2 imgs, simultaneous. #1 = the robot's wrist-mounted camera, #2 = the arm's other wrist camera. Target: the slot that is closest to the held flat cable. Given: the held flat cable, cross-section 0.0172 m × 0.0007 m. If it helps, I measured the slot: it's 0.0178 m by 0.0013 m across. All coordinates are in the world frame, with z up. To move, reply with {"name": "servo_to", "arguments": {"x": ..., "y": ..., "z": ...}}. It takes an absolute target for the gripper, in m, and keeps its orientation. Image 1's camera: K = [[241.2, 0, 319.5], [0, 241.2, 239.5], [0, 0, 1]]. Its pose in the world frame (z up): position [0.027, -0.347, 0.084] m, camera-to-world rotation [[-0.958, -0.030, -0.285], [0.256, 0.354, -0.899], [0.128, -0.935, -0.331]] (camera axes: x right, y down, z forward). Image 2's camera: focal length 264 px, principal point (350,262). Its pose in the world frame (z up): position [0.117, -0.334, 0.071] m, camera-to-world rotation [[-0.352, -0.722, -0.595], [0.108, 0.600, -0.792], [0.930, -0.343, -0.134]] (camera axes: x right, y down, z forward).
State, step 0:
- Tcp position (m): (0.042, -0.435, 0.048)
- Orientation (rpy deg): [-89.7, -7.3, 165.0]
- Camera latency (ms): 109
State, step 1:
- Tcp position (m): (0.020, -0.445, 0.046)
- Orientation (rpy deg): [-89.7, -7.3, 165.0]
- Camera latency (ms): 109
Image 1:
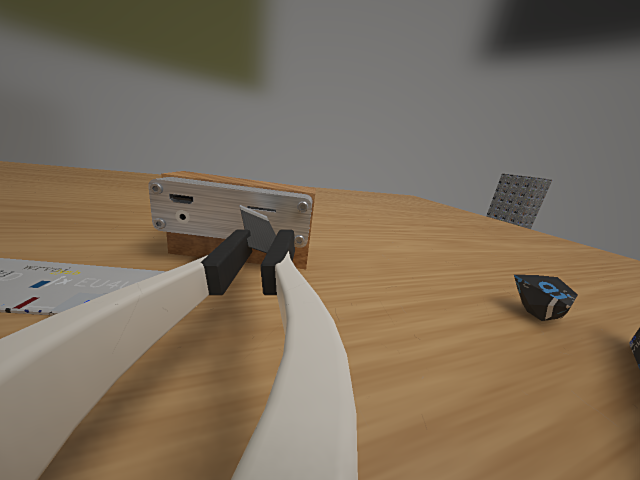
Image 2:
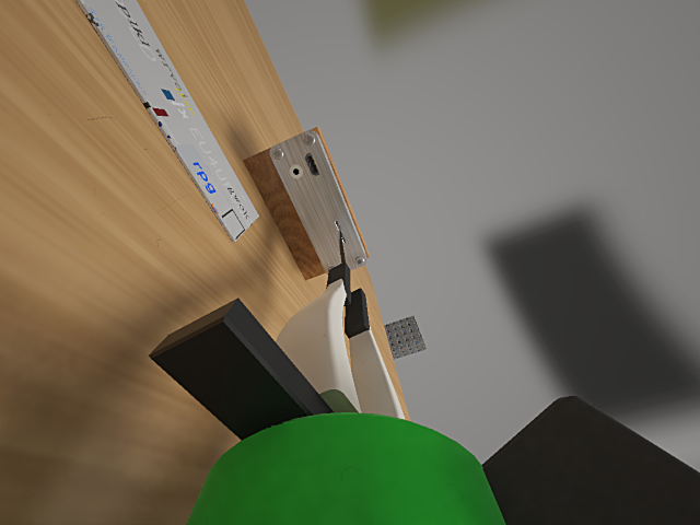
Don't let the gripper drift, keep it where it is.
{"name": "servo_to", "arguments": {"x": 0.020, "y": -0.445, "z": 0.046}}
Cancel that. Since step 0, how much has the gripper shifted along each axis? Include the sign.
(-0.022, -0.010, -0.002)
